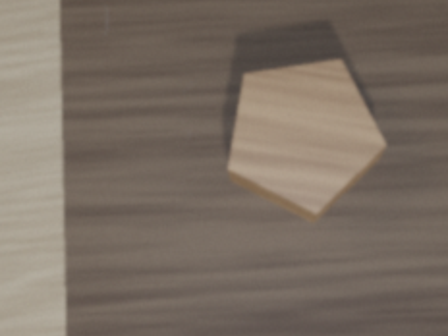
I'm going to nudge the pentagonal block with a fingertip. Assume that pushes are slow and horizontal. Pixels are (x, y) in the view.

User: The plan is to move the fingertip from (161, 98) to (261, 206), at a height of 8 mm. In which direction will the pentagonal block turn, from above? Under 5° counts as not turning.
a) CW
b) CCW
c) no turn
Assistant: b
